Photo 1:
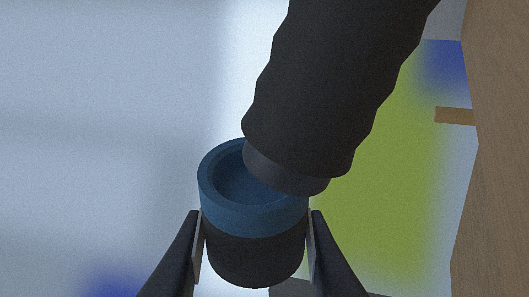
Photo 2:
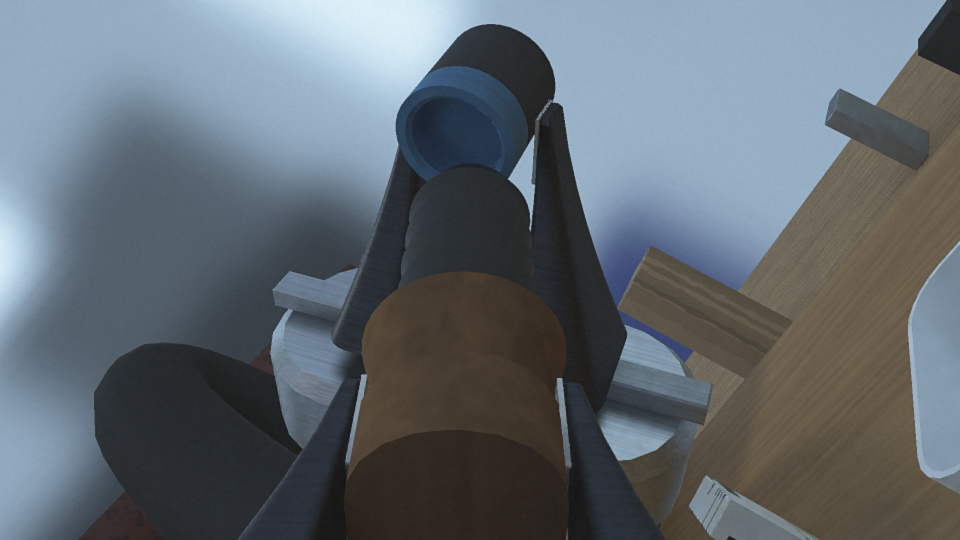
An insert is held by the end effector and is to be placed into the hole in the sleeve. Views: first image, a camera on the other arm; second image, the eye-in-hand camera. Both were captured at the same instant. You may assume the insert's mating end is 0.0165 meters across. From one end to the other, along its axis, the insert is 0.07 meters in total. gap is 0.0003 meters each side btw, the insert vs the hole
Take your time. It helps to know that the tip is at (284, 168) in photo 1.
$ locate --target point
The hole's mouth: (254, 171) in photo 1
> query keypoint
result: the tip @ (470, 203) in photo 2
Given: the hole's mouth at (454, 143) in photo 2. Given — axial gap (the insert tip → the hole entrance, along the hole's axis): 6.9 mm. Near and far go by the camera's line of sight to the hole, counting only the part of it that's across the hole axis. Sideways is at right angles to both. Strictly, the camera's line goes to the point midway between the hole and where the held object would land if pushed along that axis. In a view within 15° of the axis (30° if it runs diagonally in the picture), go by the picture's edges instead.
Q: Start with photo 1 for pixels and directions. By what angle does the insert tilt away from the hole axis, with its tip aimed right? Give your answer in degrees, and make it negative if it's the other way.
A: -20

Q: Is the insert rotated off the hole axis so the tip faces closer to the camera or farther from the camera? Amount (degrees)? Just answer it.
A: 9° closer

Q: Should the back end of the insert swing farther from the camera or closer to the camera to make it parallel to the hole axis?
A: Closer

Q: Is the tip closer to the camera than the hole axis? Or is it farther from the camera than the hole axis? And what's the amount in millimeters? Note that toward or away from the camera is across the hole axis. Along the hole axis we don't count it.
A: 6.7 mm closer

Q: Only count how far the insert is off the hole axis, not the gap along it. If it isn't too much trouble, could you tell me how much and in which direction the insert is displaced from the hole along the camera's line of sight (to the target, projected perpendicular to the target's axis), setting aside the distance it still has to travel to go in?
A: 6.7 mm toward the camera

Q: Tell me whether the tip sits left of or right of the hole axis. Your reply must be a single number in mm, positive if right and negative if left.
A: 5.7

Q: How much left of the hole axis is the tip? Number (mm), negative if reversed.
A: -5.7
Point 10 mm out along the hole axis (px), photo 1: (253, 131)
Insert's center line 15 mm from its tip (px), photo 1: (317, 96)
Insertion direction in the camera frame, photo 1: [0.00, 0.77, 0.63]
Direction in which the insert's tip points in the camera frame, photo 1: [-0.34, 0.81, 0.48]
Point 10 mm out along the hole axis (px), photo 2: (431, 175)
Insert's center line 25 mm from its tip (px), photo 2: (467, 287)
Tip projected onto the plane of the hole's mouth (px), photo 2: (484, 181)
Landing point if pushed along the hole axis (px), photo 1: (283, 195)
